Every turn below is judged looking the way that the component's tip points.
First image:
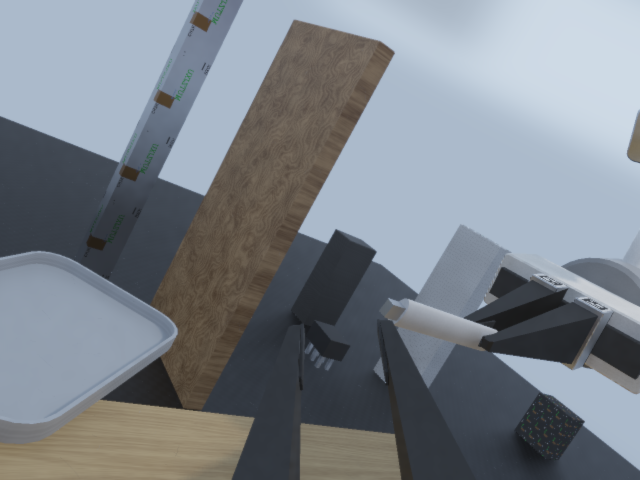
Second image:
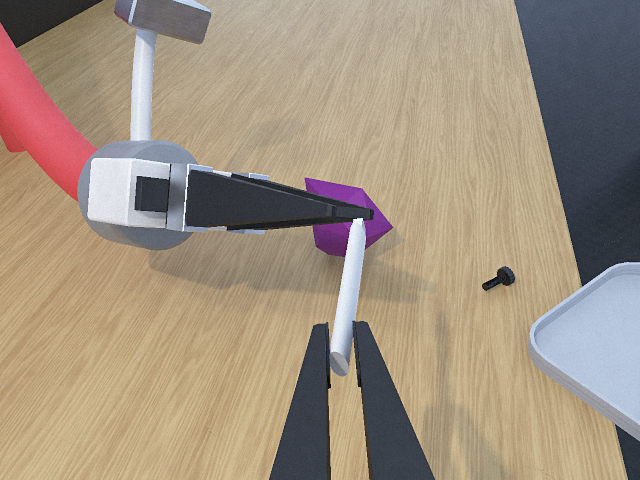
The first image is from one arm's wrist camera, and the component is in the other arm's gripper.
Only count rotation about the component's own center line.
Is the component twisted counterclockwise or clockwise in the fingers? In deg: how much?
11° counterclockwise
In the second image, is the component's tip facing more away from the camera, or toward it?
Away
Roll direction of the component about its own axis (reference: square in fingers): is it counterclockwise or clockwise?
Counterclockwise
